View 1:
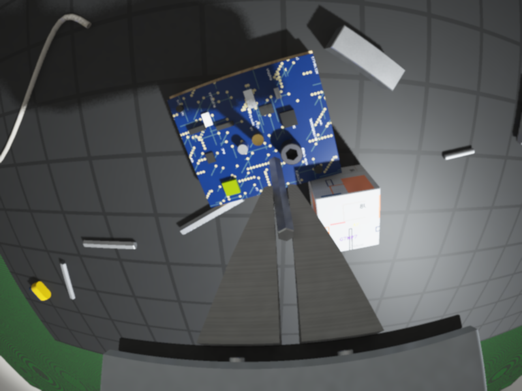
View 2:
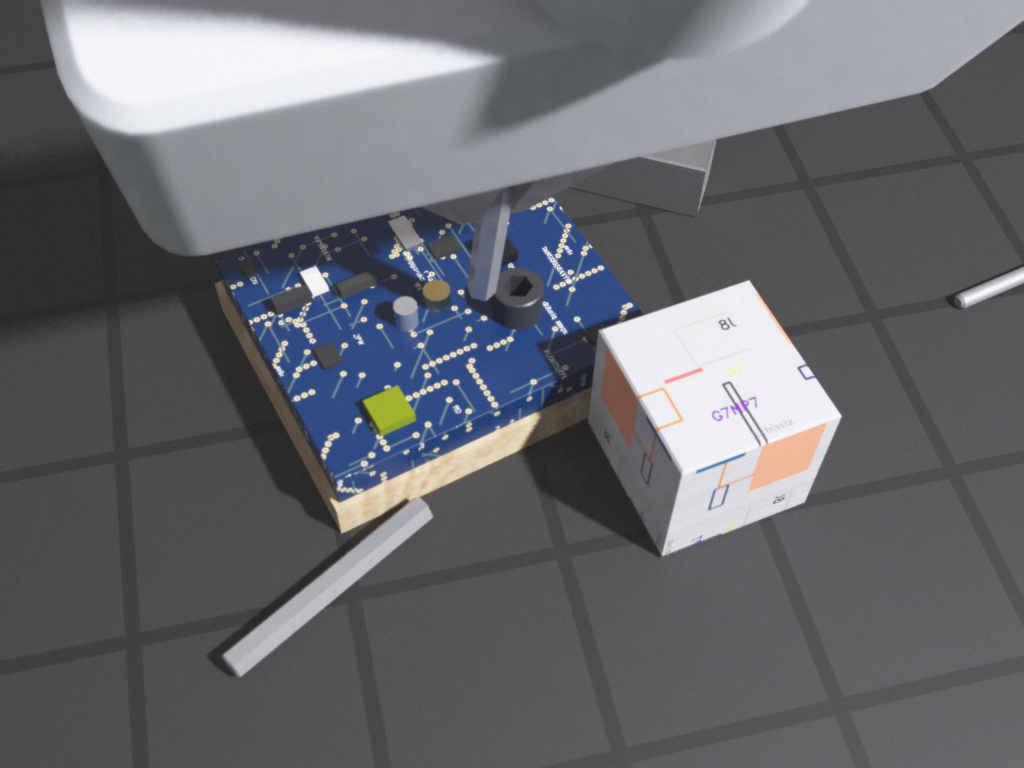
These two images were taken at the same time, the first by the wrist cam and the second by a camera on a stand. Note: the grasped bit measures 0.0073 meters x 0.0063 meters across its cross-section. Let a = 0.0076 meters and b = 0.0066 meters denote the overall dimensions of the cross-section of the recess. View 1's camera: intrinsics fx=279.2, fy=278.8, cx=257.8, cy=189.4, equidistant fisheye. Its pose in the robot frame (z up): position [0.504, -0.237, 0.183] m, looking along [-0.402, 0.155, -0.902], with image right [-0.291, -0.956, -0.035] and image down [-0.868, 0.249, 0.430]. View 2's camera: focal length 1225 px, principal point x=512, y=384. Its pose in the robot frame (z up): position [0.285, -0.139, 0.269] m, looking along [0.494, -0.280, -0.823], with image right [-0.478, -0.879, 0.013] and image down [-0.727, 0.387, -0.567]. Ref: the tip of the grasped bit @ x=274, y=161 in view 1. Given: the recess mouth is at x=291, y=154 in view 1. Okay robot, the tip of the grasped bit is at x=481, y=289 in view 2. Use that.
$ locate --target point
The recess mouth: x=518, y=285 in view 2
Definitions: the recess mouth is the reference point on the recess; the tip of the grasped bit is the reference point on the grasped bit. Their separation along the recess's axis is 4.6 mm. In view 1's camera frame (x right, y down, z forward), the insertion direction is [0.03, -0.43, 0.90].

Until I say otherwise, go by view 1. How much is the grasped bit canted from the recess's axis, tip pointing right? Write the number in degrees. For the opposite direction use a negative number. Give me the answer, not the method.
-2.0
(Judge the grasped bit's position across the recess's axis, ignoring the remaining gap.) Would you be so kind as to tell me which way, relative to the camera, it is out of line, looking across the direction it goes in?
Away from the camera
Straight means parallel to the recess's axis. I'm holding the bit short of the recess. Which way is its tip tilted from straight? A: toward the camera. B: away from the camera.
A
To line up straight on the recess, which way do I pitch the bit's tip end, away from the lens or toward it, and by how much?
Away from the lens, 9.2°
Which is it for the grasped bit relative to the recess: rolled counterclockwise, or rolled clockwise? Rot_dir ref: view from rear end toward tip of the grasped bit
Clockwise
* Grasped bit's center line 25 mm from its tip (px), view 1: x=278, y=186
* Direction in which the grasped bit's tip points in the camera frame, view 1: [-0.03, -0.56, 0.83]
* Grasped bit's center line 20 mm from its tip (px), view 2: x=488, y=244
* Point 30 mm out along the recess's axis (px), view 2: x=520, y=203
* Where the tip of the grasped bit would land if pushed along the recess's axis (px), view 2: x=481, y=301
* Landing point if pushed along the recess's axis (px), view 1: x=274, y=159
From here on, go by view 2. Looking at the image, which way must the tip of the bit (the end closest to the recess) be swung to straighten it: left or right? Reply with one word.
right
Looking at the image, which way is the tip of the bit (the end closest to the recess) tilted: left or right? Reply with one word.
left
